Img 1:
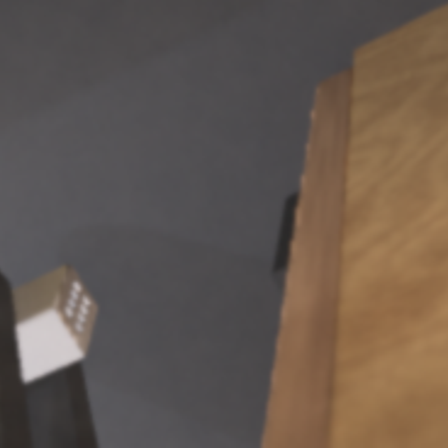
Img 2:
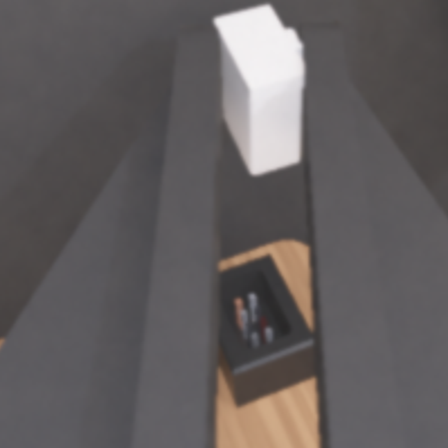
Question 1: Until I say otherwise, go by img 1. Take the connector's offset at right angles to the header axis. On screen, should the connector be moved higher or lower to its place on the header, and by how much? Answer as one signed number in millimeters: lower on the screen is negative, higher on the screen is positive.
-7 mm

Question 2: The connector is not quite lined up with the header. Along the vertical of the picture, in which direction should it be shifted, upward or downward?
Downward

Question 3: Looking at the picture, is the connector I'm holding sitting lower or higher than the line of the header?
higher

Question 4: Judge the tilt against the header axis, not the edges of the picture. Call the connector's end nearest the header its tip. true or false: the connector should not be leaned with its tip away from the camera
true

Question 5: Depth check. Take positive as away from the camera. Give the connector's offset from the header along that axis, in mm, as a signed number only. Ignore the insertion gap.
+3

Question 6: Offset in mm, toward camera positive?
-3 mm
